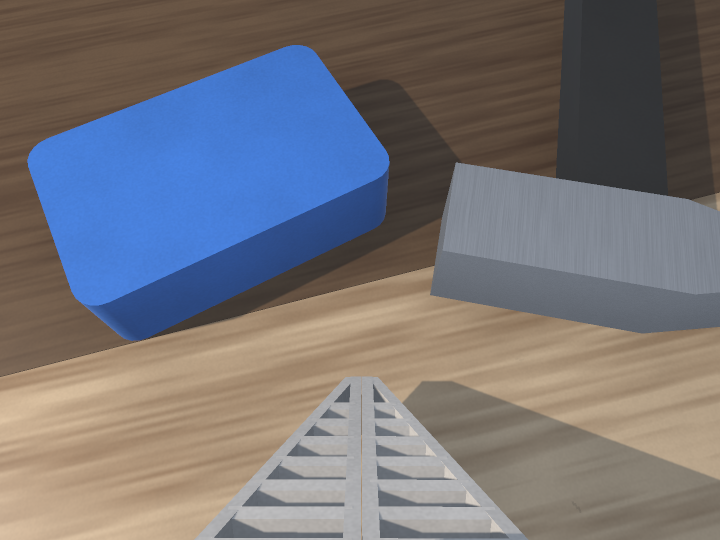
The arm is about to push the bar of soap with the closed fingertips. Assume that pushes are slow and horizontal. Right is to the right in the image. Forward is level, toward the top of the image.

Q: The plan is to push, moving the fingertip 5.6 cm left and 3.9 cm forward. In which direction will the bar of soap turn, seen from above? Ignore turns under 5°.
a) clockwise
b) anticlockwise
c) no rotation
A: a

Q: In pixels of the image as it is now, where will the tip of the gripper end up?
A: (157, 261)
